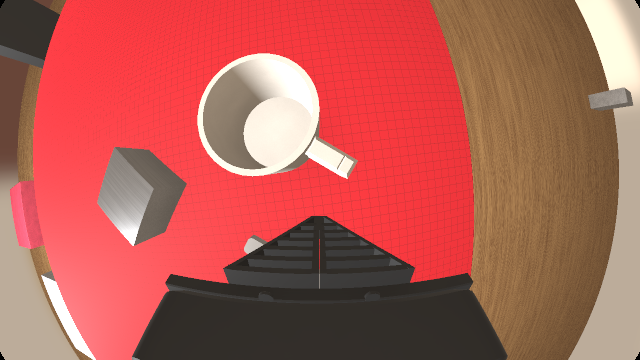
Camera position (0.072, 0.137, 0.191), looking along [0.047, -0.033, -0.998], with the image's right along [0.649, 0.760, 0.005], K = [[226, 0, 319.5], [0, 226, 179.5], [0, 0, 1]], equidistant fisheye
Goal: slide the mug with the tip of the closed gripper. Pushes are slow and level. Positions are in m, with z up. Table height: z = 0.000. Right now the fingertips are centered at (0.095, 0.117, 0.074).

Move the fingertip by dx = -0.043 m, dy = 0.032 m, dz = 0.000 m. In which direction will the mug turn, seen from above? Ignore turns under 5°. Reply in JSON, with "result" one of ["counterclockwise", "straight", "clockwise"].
{"result": "counterclockwise"}

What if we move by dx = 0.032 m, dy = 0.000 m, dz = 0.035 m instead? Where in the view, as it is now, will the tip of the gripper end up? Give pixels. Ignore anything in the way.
(367, 297)
